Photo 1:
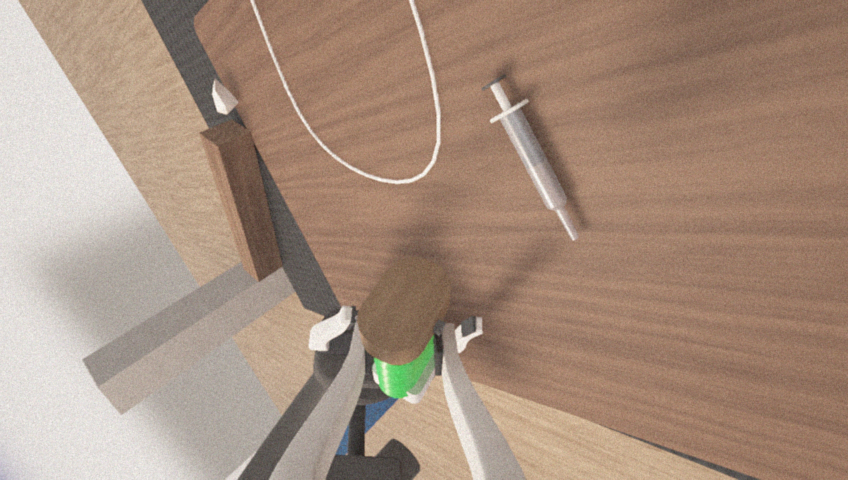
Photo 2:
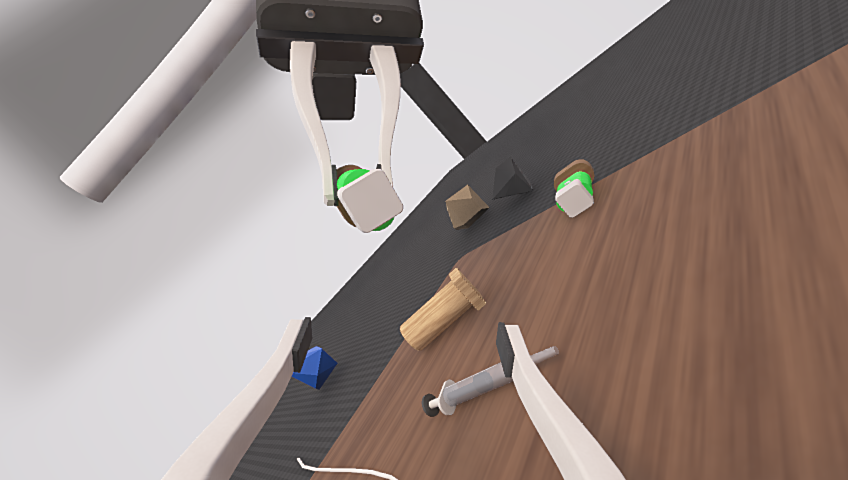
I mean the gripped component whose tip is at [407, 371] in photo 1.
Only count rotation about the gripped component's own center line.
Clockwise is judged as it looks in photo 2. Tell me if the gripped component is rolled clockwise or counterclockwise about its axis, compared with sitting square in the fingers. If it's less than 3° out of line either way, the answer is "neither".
Counterclockwise

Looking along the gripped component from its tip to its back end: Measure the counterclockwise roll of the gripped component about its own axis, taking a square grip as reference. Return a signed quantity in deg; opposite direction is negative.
29

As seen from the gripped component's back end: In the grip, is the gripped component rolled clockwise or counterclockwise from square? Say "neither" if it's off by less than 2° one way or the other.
Clockwise

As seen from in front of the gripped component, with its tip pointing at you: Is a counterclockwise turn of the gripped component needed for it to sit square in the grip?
No
